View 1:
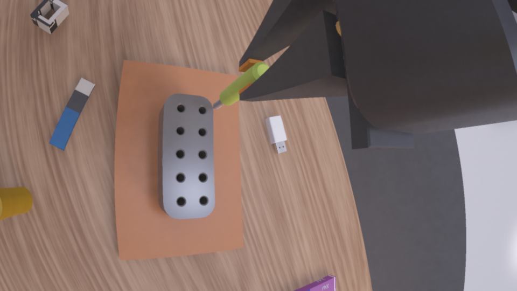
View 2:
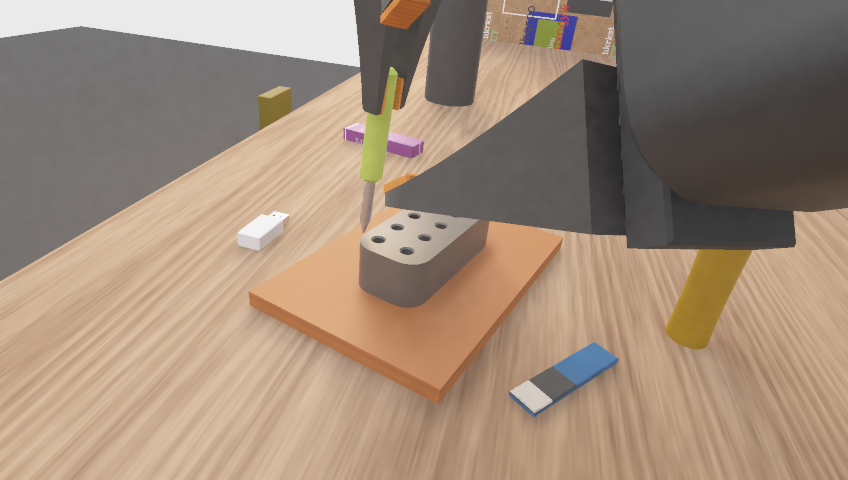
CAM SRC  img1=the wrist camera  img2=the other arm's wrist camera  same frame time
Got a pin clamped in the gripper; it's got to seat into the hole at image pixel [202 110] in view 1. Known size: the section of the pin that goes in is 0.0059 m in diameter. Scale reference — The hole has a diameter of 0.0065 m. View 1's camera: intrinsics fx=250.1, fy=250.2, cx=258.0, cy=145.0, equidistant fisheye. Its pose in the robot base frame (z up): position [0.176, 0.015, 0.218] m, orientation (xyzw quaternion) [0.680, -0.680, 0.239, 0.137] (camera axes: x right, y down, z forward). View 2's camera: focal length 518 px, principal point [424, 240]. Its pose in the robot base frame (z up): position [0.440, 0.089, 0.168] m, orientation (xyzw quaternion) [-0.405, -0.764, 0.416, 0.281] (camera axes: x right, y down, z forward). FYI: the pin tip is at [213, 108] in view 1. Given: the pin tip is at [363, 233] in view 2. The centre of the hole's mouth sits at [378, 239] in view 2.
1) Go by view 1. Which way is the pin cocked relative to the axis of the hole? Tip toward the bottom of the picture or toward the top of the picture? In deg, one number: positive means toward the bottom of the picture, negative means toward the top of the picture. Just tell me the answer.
-3
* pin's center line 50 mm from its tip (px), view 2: [374, 146]
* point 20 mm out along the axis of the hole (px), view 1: [210, 103]
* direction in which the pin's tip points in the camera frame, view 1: [-0.46, 0.09, 0.88]
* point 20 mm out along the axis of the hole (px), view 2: [380, 206]
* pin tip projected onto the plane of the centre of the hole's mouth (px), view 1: [212, 108]
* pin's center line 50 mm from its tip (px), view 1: [235, 91]
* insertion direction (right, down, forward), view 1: [-0.51, 0.14, 0.85]

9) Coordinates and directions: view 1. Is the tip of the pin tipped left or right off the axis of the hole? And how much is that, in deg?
right, 3°

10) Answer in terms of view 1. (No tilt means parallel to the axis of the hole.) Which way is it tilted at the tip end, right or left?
right

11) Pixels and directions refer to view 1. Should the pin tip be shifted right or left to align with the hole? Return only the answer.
left

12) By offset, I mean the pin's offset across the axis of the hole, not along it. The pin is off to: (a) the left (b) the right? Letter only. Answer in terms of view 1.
b
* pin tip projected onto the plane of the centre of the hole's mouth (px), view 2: [363, 235]

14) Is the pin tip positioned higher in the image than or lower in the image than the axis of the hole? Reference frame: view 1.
higher

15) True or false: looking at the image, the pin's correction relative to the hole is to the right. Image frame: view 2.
True

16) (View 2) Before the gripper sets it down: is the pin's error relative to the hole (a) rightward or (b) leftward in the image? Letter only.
b
